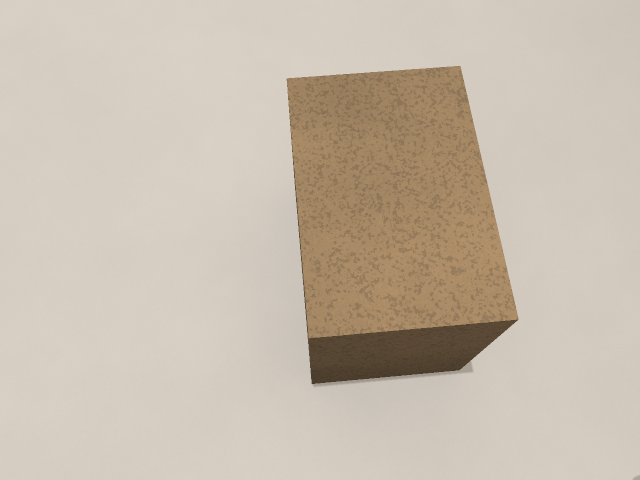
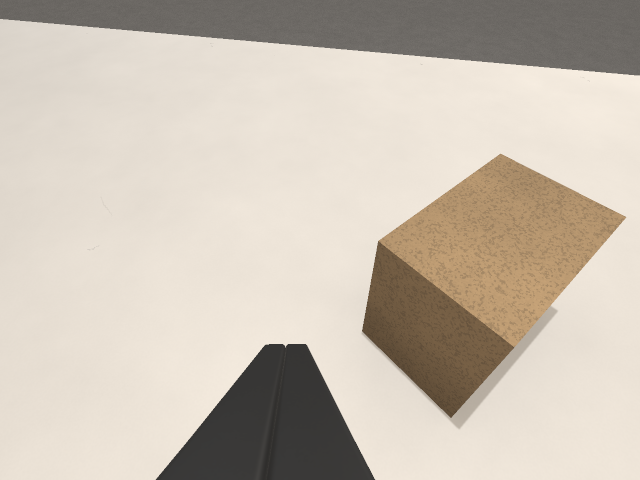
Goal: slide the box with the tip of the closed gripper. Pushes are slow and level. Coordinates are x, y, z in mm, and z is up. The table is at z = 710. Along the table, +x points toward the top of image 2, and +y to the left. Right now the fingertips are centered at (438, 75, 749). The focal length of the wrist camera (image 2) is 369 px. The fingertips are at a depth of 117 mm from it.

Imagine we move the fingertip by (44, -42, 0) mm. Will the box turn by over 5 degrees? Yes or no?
Yes

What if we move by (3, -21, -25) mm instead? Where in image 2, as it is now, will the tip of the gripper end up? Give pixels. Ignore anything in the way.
(346, 379)

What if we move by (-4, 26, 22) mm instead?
(182, 338)

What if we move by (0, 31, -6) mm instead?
(193, 365)

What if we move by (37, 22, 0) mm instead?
(233, 264)
